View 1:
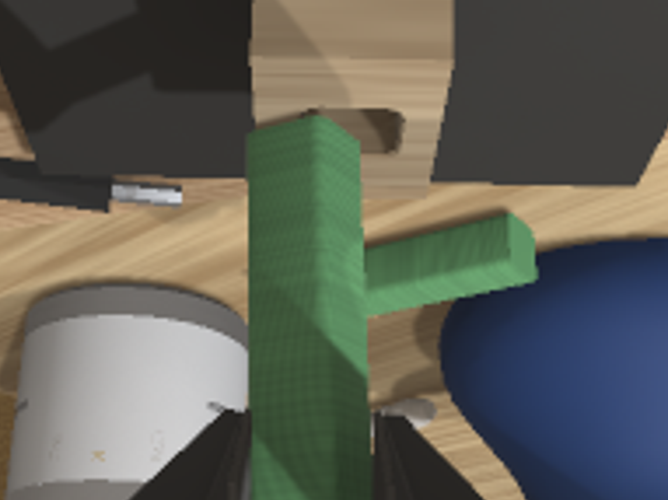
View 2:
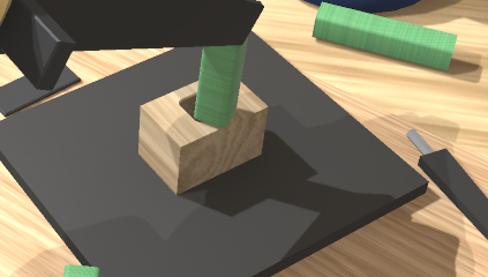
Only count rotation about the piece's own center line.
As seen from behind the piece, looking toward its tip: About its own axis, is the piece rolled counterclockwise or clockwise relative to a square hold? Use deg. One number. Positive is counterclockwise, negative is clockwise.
29
